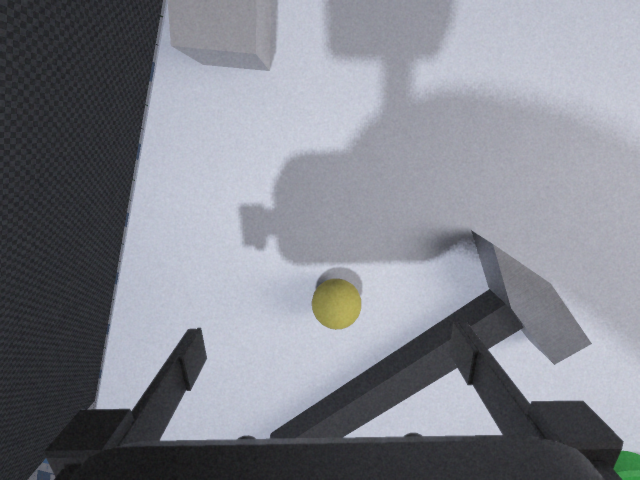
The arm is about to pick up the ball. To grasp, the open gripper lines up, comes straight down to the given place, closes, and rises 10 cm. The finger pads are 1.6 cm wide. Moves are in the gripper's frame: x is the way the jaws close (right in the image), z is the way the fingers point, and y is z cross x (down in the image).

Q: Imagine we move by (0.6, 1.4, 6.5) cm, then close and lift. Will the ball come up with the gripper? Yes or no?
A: No
